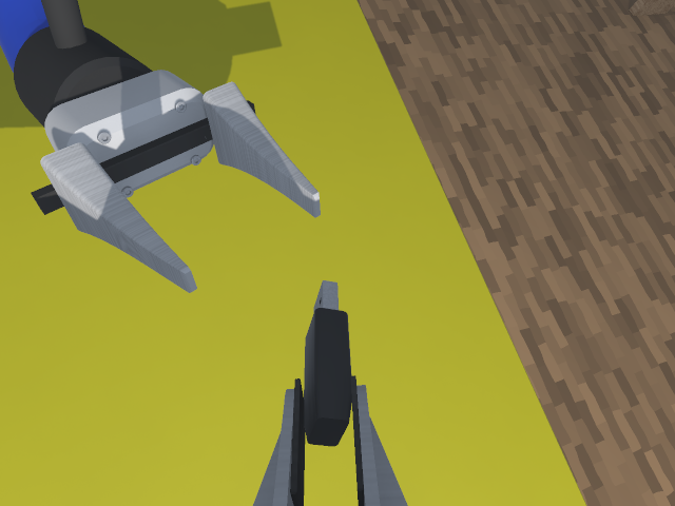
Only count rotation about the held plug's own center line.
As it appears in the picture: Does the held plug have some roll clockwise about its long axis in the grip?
Yes
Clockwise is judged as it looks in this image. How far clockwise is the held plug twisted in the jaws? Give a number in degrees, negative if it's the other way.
18
